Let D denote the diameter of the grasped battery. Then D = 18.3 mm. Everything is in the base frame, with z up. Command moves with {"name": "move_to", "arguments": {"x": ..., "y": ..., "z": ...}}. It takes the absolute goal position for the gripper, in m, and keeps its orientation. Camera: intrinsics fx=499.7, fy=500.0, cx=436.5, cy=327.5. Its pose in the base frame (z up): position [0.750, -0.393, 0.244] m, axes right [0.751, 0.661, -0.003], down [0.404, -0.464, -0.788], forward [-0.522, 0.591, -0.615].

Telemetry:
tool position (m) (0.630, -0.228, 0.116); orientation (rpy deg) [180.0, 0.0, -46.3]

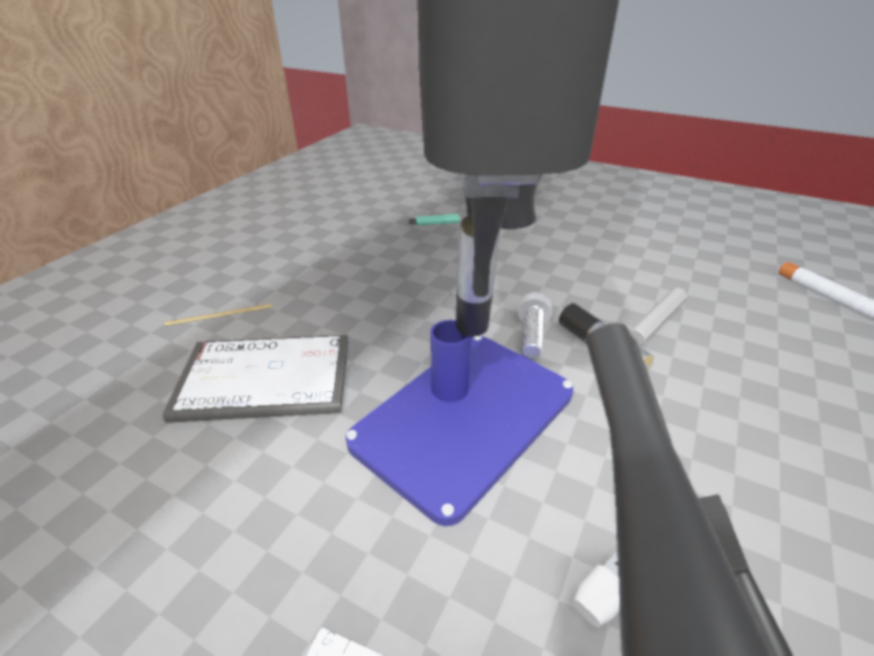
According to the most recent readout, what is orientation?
[180.0, 0.0, -46.3]
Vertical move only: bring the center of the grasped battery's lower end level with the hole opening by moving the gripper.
{"name": "move_to", "arguments": {"x": 0.630, "y": -0.228, "z": 0.114}}
